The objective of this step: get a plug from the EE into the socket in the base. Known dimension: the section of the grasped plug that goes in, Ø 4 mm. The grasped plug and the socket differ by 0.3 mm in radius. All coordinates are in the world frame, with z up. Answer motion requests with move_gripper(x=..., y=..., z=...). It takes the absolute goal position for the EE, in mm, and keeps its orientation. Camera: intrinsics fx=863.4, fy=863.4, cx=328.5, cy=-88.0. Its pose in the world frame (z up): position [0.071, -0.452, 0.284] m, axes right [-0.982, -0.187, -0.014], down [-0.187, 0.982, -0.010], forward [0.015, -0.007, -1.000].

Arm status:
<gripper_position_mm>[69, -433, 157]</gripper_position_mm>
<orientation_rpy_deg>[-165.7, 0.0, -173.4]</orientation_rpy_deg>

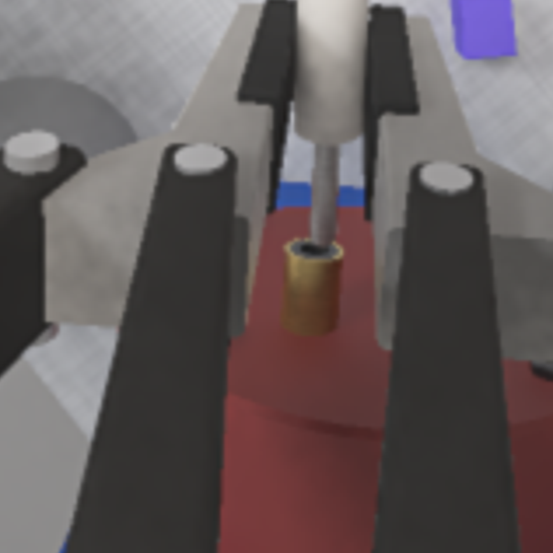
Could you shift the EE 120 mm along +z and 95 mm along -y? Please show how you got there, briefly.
Now at [69, -433, 157]
Move by [0, -95, 120]
x: 69 + 0 = 69
y: -433 - 95 = -528
z: 157 + 120 = 277
Final answer: move_gripper(x=69, y=-528, z=277)
